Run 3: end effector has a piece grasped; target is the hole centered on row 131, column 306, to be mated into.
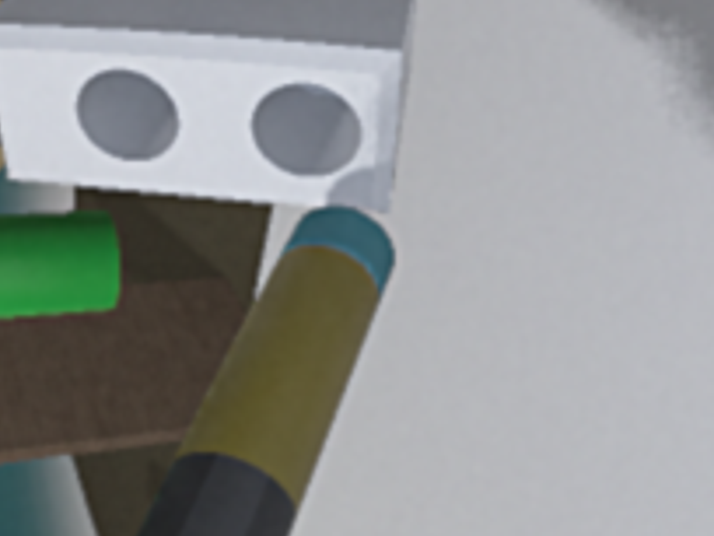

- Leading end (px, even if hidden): (345, 244)
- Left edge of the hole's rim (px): (251, 118)
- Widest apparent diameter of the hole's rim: 113 px
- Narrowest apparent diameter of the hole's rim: 93 px
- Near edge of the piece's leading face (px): (354, 209)
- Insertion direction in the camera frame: [0.06, -0.66, 0.75]
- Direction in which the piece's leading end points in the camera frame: [0.22, -0.63, 0.75]
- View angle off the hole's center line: 34°
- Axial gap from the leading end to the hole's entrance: 8 mm
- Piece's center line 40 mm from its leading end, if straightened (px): (300, 489)
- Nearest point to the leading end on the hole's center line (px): (295, 167)
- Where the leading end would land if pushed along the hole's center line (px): (353, 206)

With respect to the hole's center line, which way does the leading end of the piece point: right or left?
Right

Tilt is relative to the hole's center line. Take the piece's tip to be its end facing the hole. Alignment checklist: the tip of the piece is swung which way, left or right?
right

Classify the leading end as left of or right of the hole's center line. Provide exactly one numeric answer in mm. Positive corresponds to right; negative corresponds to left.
+8

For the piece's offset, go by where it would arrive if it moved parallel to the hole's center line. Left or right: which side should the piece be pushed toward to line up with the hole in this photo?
left

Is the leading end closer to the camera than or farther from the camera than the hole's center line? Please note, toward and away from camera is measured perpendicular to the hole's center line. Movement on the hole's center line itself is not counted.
Farther
